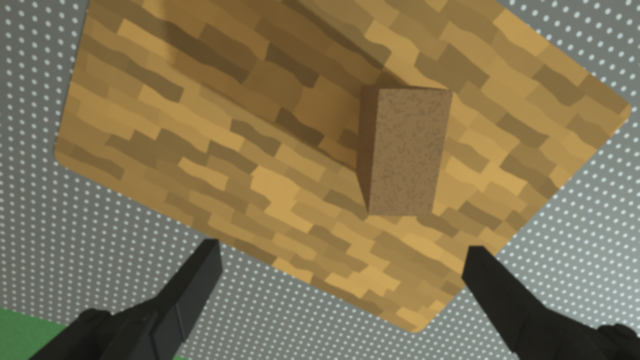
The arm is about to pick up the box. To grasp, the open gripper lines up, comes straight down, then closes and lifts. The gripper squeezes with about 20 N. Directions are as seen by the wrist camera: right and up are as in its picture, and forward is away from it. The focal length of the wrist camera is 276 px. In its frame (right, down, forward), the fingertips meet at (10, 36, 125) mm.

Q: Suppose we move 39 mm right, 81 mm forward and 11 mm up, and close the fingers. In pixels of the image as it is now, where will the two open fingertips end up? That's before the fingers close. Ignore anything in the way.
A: (311, 211) and (459, 215)

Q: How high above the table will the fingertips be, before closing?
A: 47 mm

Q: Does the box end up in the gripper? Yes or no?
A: No

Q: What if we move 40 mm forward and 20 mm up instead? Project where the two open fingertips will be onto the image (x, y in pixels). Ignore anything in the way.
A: (245, 204) and (429, 208)

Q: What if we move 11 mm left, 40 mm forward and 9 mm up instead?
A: (227, 222) and (411, 227)

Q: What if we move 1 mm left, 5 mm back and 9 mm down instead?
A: (213, 278) and (468, 285)

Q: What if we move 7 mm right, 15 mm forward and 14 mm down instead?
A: (246, 275) and (462, 280)
